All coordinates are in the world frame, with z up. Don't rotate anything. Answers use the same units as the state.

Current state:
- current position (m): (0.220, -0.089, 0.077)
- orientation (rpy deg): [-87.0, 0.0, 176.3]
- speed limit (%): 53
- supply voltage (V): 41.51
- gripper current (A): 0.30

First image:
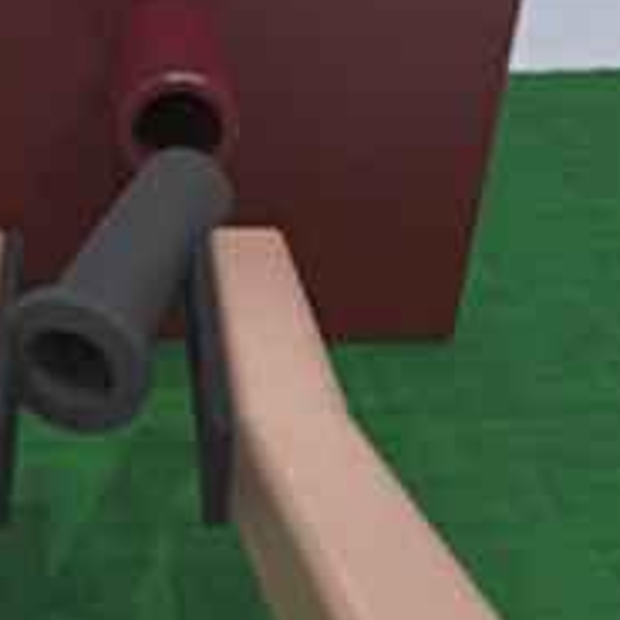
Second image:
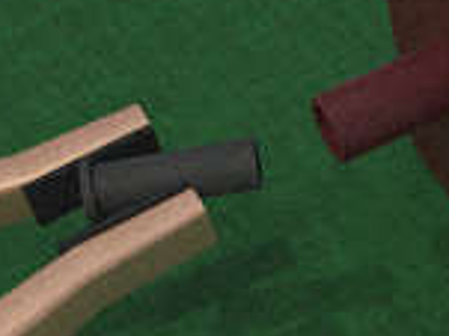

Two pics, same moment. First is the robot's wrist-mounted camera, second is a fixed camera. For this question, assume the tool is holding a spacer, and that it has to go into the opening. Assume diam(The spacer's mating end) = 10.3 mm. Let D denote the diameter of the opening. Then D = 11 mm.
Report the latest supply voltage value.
41.51 V
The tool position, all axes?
(0.220, -0.089, 0.077)
